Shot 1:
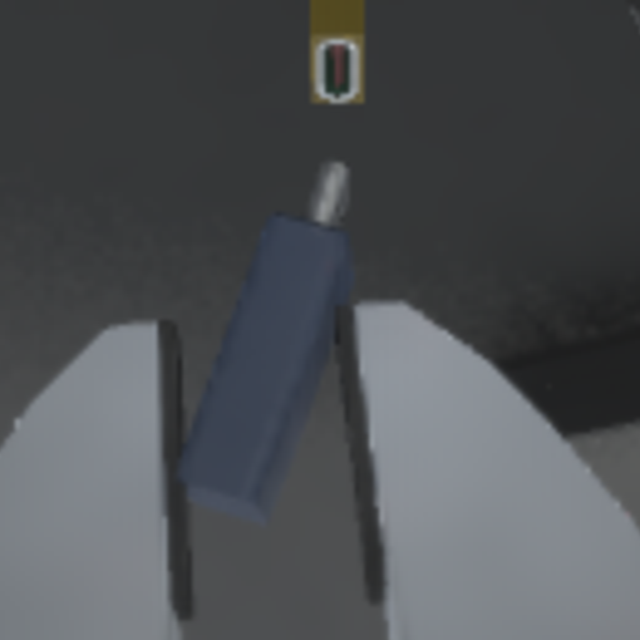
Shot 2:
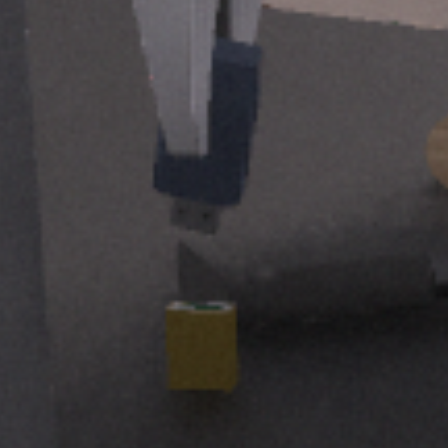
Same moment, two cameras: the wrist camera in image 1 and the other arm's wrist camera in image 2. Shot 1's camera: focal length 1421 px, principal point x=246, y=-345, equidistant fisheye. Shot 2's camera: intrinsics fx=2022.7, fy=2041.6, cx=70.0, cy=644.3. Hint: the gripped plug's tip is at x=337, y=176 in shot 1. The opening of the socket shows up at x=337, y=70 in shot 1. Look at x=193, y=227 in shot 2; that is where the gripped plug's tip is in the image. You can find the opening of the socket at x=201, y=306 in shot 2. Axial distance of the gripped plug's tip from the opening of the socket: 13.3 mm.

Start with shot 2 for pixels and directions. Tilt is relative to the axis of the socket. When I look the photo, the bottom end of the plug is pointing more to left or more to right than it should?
left

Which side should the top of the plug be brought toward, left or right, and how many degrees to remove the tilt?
Left, 8°

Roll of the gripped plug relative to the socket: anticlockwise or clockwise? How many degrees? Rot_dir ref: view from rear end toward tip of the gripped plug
0°

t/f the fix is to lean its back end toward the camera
false

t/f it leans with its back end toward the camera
true
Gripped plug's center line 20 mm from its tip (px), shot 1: x=267, y=378
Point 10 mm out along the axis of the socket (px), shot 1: x=337, y=153
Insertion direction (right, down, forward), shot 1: [0.04, -0.57, 0.82]
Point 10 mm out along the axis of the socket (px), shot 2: x=199, y=247
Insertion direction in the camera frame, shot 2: [0.05, 0.91, 0.41]
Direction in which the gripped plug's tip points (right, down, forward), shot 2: [-0.07, 0.71, 0.70]
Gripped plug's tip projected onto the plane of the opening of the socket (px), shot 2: x=195, y=306
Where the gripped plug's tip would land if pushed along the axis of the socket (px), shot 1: x=337, y=64
